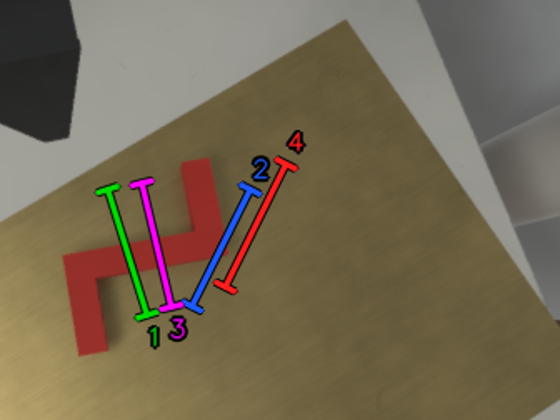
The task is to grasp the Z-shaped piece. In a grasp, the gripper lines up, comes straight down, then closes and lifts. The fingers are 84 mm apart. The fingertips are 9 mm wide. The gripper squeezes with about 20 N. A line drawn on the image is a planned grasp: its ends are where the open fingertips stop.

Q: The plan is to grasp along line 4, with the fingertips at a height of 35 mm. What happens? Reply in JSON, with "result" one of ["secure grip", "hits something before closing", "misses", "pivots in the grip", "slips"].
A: {"result": "misses"}
